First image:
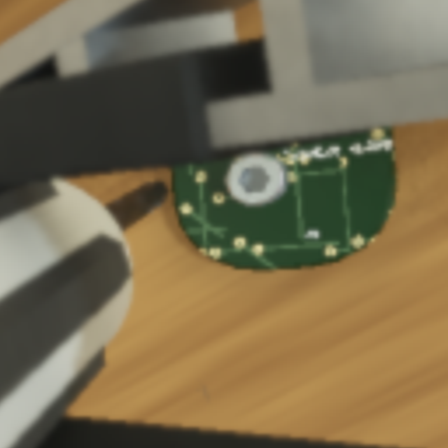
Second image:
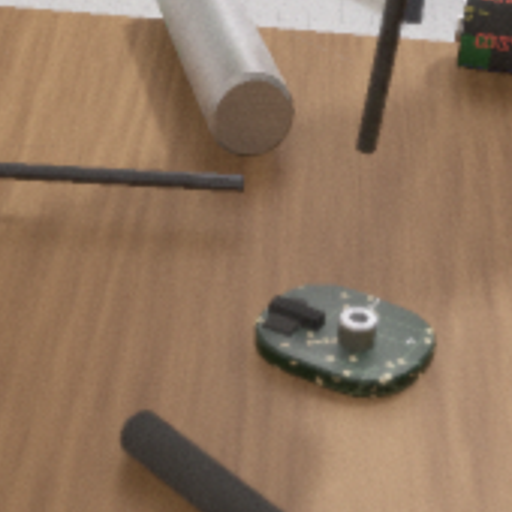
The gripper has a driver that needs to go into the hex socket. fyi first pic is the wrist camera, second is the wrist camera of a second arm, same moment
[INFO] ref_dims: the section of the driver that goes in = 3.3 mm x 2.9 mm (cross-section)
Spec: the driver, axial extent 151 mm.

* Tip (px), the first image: (155, 192)
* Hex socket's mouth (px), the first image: (254, 179)
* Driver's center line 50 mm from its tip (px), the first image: (92, 232)
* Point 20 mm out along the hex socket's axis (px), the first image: (224, 183)
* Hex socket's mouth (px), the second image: (358, 317)
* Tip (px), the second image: (365, 150)
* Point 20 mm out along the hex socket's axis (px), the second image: (370, 216)
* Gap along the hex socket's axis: 33.9 mm
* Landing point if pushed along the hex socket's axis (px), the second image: (346, 330)
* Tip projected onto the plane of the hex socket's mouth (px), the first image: (213, 184)

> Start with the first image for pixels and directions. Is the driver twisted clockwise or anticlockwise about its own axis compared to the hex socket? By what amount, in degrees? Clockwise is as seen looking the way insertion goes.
Unclear from this view: probably between 3° clockwise and 31° anticlockwise. A closer look or another angle would help.

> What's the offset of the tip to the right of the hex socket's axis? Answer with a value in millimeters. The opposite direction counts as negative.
-5.0

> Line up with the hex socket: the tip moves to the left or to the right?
Right

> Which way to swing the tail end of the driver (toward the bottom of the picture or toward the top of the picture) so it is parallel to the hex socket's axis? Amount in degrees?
Up, 2°

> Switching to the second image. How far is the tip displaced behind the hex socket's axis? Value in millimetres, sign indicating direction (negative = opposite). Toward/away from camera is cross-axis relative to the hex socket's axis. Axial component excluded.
-4.7
